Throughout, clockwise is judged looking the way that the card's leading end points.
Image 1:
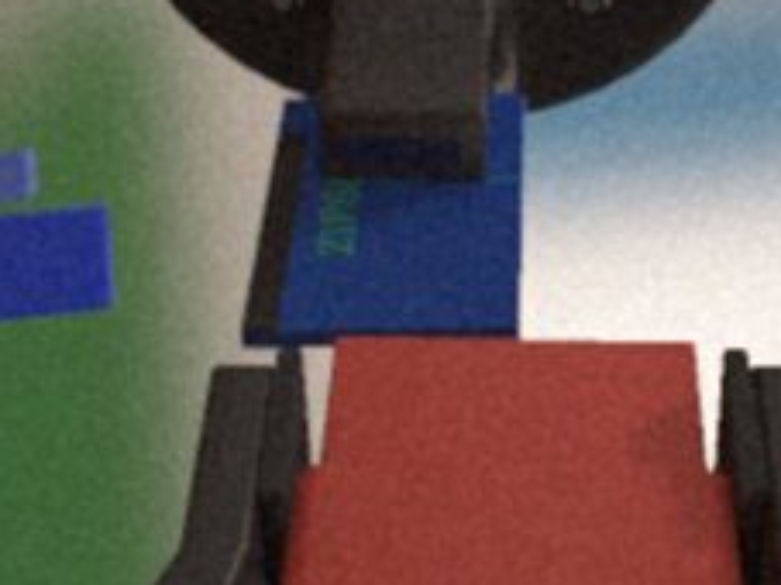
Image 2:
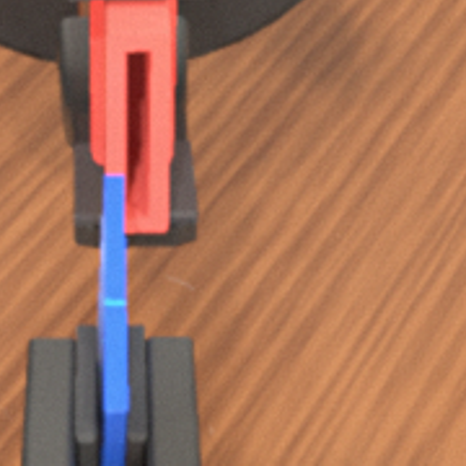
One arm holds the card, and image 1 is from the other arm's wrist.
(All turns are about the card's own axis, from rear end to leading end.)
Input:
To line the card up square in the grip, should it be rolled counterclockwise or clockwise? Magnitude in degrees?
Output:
counterclockwise, 2.5 degrees
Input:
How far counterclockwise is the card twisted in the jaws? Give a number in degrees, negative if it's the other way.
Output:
-2.5
